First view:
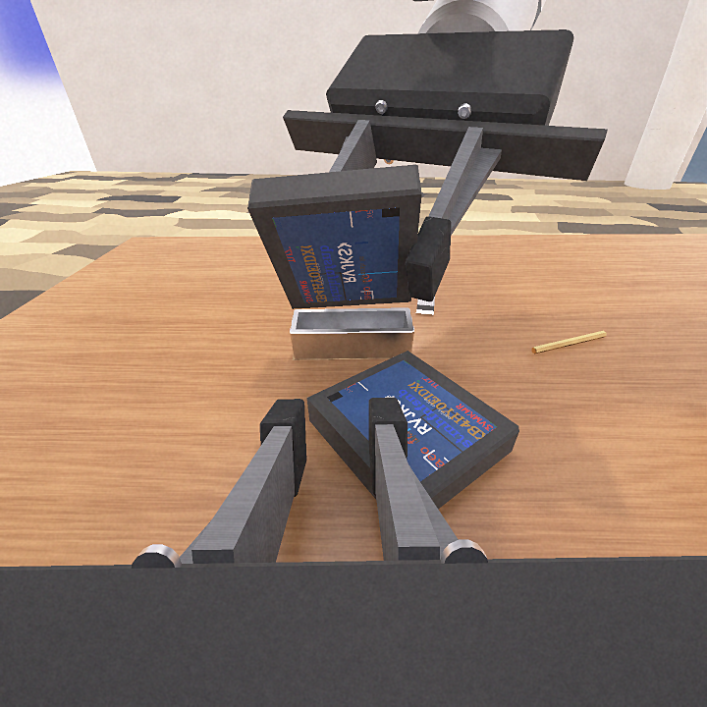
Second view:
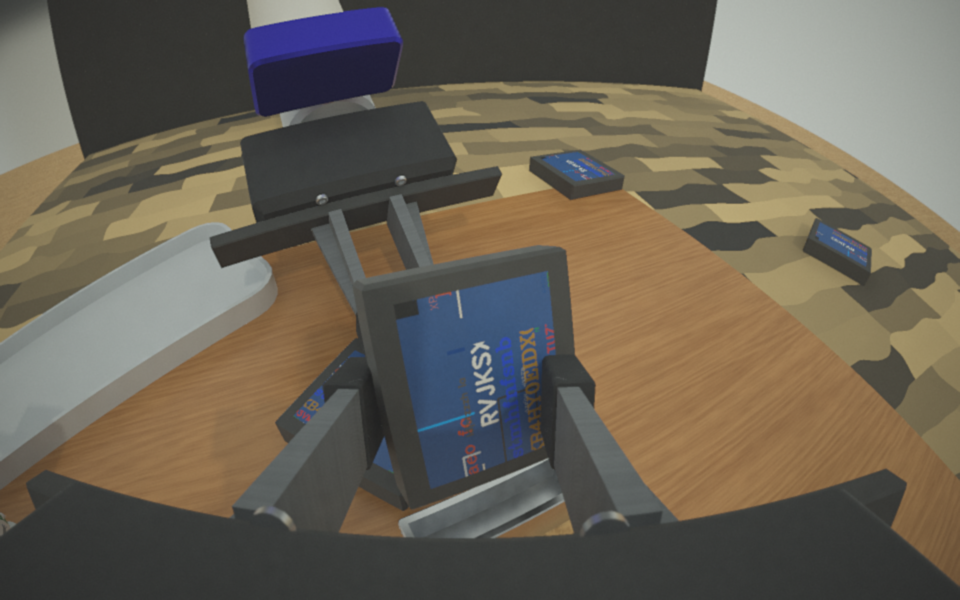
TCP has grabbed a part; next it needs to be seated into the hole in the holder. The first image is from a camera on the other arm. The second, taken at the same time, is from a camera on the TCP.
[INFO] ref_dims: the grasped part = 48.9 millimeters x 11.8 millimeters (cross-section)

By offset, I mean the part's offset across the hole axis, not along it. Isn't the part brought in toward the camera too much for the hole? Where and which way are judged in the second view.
No

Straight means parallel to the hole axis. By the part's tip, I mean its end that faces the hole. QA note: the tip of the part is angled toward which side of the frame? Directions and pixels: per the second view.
Right

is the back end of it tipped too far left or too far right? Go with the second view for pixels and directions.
left

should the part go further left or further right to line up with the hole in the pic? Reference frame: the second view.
further right

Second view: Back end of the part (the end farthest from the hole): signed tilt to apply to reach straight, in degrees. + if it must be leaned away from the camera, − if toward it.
-20.9°

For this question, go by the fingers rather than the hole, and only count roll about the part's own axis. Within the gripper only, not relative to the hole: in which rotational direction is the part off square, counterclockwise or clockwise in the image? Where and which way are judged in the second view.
Counterclockwise

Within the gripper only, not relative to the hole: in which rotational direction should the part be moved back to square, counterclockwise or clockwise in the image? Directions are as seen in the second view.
Clockwise

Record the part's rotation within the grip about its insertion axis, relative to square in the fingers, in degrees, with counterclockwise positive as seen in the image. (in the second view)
+25.4°
